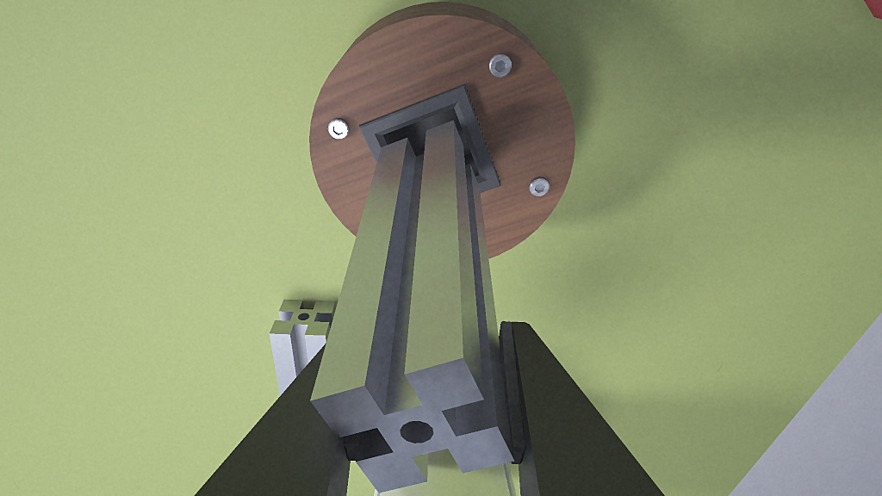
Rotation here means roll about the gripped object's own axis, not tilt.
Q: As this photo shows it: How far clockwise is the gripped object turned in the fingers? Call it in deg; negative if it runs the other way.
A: -22

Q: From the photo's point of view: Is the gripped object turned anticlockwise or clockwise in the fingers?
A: Anticlockwise

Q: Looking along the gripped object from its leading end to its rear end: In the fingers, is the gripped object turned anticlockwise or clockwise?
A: Clockwise
